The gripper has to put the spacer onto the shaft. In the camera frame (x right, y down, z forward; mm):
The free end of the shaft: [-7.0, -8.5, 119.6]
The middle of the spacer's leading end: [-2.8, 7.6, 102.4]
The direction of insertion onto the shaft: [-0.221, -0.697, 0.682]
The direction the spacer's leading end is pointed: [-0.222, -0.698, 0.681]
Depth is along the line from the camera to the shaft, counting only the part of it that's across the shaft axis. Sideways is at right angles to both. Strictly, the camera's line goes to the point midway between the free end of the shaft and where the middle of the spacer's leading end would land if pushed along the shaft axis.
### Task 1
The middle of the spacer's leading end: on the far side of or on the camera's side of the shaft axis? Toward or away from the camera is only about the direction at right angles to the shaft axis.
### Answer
Camera's side
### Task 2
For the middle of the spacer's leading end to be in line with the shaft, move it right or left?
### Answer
Right
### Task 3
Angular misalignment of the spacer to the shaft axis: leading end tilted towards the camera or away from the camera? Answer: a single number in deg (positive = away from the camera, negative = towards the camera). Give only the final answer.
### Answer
0
